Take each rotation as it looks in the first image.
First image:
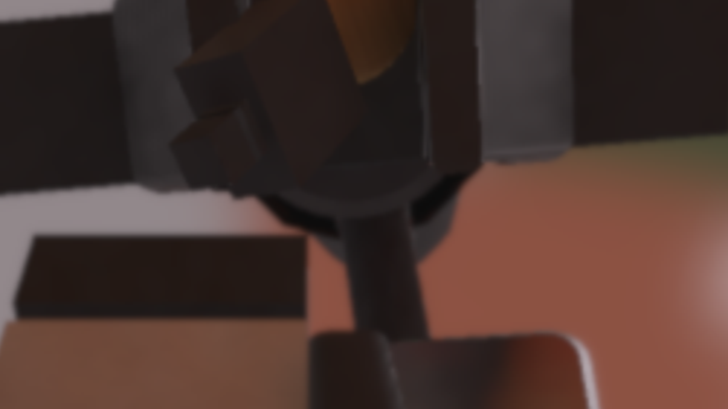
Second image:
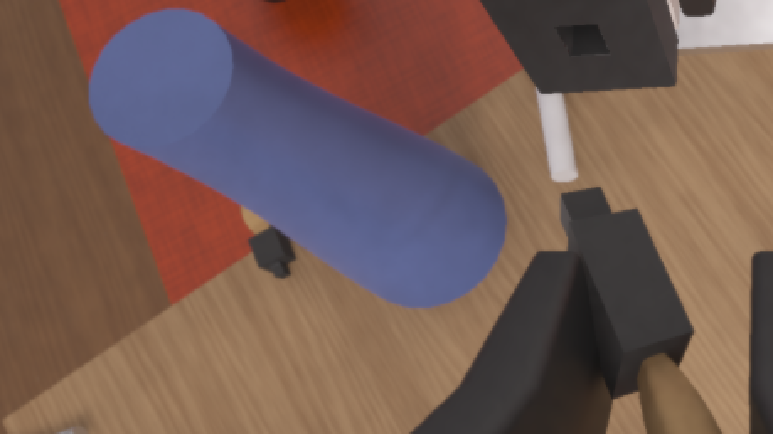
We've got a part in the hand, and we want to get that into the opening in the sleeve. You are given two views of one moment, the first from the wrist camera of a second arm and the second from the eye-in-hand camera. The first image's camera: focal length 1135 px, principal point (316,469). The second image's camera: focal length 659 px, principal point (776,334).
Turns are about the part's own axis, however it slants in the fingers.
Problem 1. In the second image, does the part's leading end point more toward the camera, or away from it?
Away
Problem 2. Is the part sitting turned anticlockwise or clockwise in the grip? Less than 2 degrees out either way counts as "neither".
Anticlockwise
